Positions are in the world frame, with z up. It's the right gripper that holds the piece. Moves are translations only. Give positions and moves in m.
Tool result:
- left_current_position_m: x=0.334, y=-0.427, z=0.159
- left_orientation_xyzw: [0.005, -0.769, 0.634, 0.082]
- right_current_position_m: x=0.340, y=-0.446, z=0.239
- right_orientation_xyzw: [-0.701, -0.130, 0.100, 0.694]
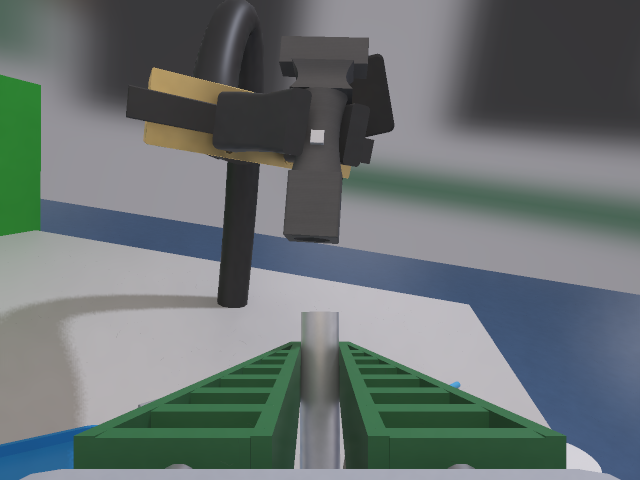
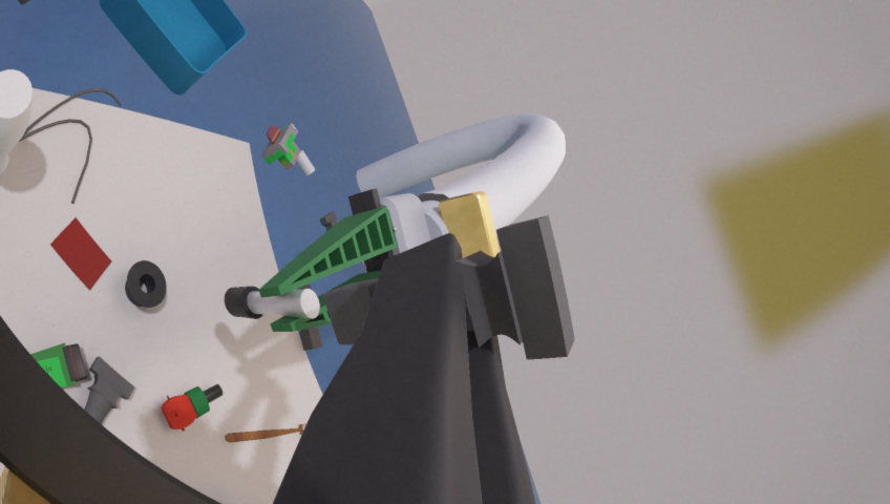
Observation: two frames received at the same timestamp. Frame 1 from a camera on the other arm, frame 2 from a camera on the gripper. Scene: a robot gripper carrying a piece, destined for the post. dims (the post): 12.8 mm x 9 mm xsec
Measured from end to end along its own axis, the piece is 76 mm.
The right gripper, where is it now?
x=0.340, y=-0.446, z=0.239
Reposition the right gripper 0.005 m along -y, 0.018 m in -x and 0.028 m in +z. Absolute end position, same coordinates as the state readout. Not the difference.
x=0.322, y=-0.451, z=0.267
